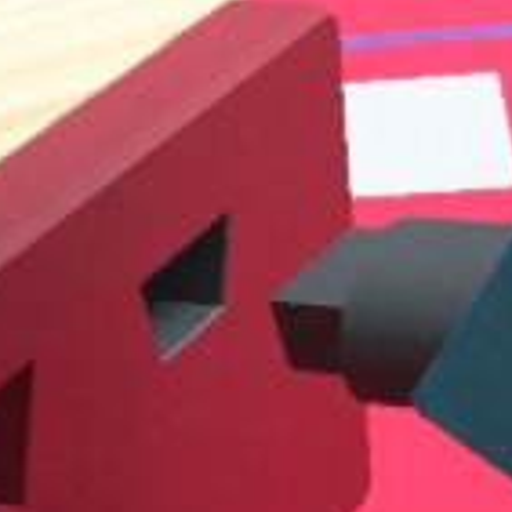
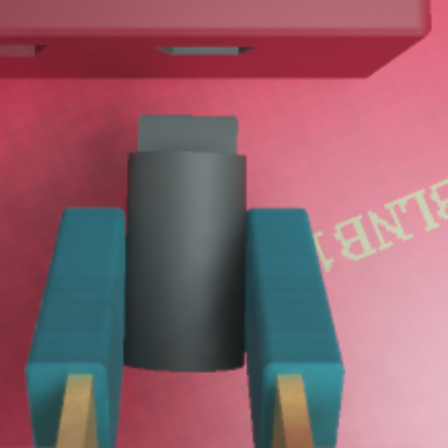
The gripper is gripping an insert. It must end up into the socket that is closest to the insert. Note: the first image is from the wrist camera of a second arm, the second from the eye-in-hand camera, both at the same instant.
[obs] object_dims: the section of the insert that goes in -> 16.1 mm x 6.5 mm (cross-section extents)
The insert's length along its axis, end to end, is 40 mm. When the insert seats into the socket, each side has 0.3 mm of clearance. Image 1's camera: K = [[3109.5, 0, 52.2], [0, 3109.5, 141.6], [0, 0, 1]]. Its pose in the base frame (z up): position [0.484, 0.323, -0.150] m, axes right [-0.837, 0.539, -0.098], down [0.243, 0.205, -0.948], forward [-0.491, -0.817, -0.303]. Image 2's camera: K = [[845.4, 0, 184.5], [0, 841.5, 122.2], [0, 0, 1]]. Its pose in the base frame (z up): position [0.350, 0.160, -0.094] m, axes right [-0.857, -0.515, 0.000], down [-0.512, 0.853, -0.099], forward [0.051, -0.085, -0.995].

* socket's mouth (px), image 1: (190, 290)
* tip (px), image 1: (313, 302)
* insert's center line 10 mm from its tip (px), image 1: (439, 313)
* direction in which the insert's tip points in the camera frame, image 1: [-0.88, -0.06, 0.46]
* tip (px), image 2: (188, 116)
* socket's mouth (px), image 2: (205, 50)
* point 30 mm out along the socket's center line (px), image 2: (206, 229)
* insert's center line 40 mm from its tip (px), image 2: (183, 362)
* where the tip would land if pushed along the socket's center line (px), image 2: (188, 49)
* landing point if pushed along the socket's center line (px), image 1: (173, 291)

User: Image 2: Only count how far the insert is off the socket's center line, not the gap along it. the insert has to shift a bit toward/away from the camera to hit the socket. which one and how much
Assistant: away, 1.1 mm

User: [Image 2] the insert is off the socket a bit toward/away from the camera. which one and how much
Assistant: toward, 1.1 mm

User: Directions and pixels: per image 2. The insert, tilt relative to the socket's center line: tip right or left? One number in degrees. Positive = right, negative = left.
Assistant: 1.2
